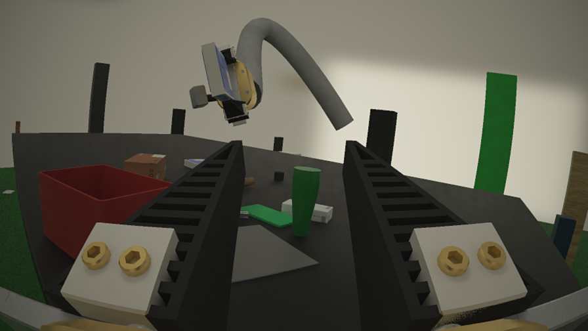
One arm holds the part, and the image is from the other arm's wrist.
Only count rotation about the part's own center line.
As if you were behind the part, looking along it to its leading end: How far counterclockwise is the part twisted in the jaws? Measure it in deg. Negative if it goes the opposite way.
0

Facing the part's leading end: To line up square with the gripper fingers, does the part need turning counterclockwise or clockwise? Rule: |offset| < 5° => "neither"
neither
